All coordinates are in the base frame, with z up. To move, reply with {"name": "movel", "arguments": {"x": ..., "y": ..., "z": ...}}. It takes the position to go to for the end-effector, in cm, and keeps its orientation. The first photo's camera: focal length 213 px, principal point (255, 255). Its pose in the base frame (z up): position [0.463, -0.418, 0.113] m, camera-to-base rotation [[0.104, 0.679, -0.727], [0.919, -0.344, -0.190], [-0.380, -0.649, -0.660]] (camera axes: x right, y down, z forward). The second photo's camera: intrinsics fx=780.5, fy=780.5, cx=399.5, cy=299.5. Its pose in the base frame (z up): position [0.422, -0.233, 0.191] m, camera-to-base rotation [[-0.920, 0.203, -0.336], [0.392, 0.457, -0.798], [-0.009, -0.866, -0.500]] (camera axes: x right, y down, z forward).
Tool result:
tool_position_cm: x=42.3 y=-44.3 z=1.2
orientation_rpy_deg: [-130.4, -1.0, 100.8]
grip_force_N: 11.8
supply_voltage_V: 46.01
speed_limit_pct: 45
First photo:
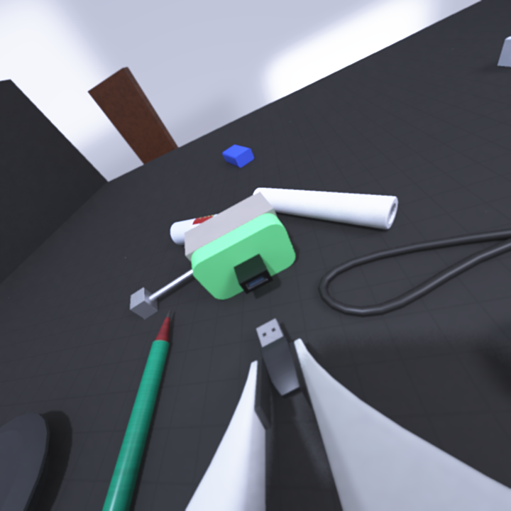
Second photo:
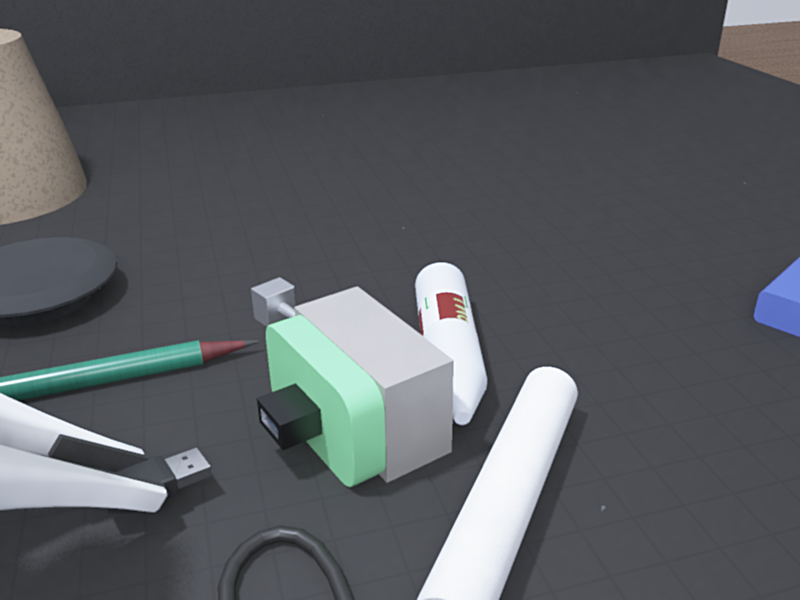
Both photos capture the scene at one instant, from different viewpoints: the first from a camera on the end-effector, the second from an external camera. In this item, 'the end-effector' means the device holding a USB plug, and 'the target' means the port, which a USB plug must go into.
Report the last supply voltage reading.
46.01 V
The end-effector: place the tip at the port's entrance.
{"name": "movel", "arguments": {"x": 39.9, "y": -44.3, "z": 2.1}}
